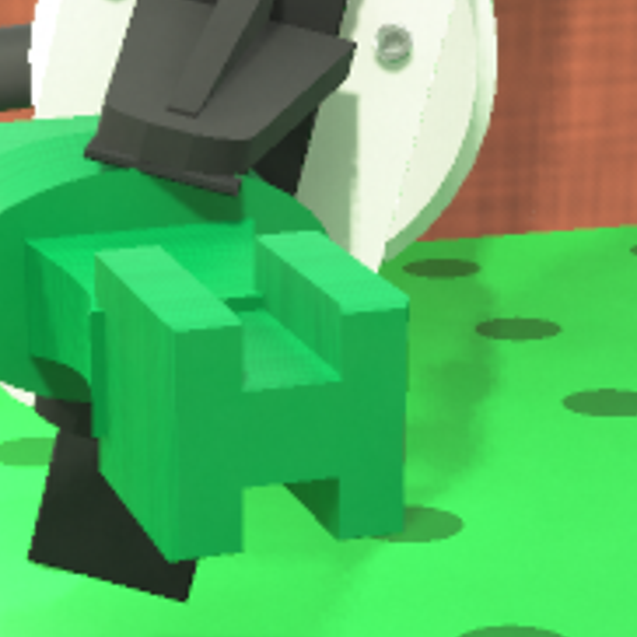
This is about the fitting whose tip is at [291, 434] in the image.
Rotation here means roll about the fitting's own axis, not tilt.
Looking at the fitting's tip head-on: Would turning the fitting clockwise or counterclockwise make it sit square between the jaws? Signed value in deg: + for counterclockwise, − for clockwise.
-15
